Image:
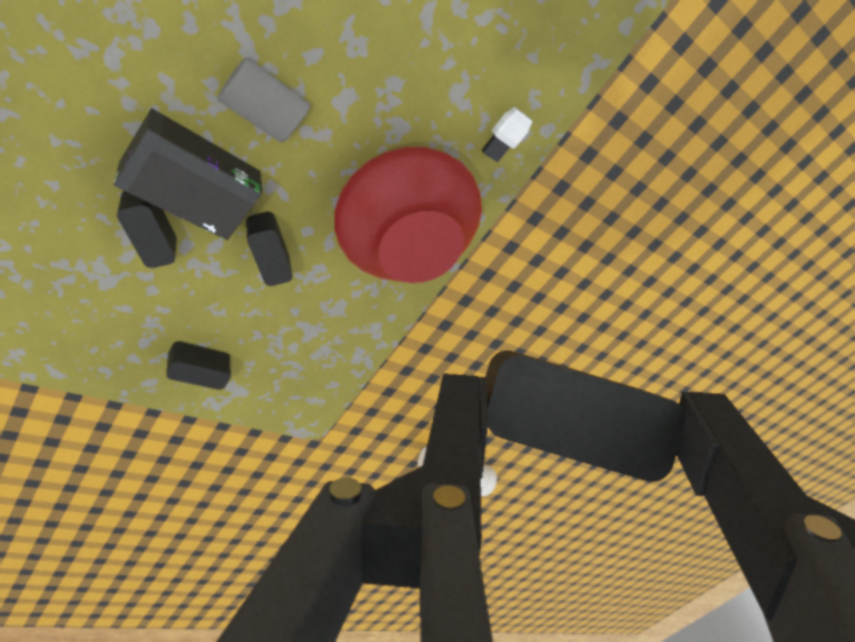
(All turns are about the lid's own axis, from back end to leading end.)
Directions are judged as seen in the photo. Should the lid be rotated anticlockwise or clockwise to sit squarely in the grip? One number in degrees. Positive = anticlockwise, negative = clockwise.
12

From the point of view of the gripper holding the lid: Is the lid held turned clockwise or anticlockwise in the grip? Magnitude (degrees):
Clockwise, 12°

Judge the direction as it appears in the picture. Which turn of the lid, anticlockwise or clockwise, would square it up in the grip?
Anticlockwise

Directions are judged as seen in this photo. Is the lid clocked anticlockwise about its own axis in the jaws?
No
